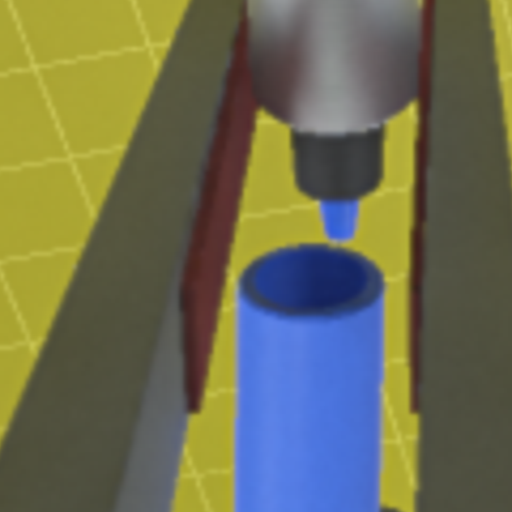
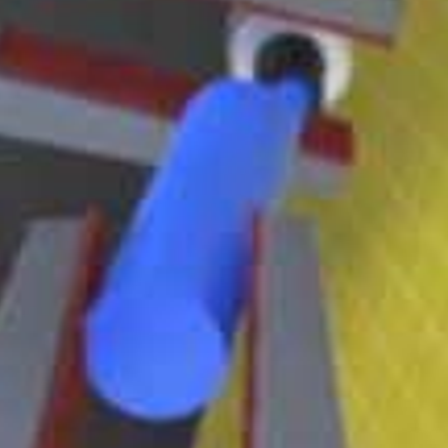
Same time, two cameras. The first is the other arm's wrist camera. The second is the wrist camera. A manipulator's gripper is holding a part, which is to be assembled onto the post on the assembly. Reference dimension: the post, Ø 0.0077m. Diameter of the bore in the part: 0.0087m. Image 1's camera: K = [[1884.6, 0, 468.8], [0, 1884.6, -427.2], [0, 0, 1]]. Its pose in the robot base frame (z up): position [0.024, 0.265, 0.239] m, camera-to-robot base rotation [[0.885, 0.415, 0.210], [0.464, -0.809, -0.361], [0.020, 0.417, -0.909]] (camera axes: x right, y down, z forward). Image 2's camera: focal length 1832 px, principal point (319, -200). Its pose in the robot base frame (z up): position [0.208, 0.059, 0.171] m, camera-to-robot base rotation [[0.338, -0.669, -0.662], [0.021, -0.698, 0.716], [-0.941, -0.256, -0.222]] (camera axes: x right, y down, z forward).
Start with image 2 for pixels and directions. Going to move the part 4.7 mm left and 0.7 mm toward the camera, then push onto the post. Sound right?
No. That move goes the wrong way. Tilt the part's tail end 9 degrees right, pivoting on its leading end. Move the part 4.7 mm right and 0.7 mm toward the camera. Then slide it straight on.
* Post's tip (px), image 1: (340, 232)
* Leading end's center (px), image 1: (311, 278)
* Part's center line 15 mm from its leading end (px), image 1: (308, 458)
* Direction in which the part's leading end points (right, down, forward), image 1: [0.03, -0.99, -0.15]
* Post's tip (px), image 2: (290, 120)
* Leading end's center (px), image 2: (241, 131)
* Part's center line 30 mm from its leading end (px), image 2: (177, 290)
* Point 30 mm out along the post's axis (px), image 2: (291, 284)
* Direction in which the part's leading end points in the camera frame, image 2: [0.13, -0.26, 0.96]
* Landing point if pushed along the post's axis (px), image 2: (242, 126)
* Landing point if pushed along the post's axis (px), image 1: (311, 268)
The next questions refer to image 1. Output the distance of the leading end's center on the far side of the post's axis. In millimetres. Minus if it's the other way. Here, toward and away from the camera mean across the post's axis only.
-4.1
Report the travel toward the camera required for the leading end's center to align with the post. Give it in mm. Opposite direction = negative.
-4.1
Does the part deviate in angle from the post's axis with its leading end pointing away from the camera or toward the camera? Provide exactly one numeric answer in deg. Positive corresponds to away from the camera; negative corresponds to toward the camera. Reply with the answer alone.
8
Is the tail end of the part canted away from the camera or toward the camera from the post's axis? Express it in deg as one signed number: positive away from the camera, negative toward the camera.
-8
